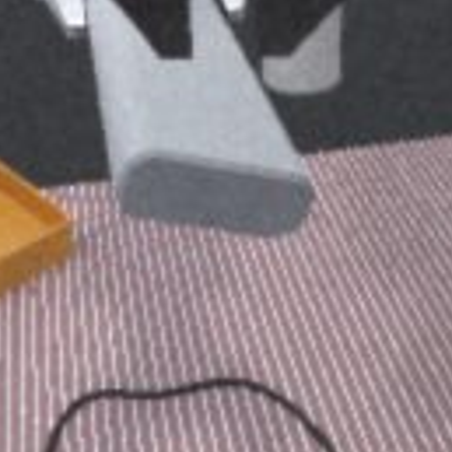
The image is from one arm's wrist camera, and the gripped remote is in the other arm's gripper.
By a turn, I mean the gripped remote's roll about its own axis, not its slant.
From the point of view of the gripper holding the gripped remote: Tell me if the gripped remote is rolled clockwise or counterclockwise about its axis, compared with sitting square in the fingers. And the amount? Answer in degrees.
counterclockwise, 20°
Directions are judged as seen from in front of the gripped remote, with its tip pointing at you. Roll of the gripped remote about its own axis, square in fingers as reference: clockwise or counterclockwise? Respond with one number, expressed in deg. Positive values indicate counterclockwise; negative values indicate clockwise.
-20
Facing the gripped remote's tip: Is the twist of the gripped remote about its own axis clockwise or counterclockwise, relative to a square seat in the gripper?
clockwise
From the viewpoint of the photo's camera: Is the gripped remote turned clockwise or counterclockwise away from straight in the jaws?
clockwise
